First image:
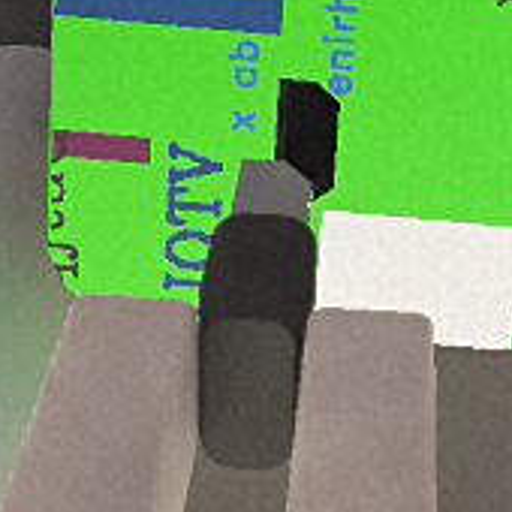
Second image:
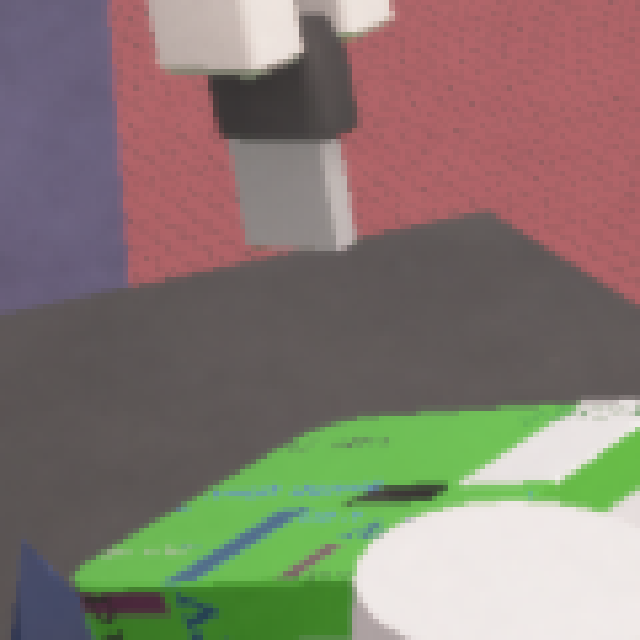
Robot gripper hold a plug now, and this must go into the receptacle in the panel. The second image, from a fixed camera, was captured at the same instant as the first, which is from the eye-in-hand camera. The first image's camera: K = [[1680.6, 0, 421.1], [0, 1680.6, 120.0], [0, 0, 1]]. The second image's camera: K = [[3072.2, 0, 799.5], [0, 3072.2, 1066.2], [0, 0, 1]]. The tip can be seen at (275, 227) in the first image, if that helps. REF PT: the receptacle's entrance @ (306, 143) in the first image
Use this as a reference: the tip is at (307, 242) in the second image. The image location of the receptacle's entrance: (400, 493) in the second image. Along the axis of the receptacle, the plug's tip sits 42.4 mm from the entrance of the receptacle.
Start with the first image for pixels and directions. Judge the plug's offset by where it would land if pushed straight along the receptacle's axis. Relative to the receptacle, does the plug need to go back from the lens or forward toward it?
Back from the lens, 3.5 mm.
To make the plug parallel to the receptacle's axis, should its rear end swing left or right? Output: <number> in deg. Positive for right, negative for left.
-3.8
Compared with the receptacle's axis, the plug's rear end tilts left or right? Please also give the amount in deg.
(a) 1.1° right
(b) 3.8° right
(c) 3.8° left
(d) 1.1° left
b
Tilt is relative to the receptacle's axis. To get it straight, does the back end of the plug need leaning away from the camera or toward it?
Toward the camera
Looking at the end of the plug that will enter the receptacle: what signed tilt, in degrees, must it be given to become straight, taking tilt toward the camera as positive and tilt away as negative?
-7.1°
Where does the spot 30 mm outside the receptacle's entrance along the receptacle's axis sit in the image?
(284, 218)
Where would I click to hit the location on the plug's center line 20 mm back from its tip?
(260, 317)
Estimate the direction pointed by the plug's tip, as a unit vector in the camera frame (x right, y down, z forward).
[0.00, -0.43, 0.90]
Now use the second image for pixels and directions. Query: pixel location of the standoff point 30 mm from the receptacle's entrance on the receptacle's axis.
(347, 316)
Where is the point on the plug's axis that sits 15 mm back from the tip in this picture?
(291, 147)
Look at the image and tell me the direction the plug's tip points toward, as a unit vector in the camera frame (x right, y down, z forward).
[0.09, 0.86, 0.49]
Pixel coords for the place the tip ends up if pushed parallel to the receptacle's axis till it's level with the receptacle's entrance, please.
(383, 494)
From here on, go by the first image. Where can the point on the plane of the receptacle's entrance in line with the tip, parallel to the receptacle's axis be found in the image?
(308, 119)
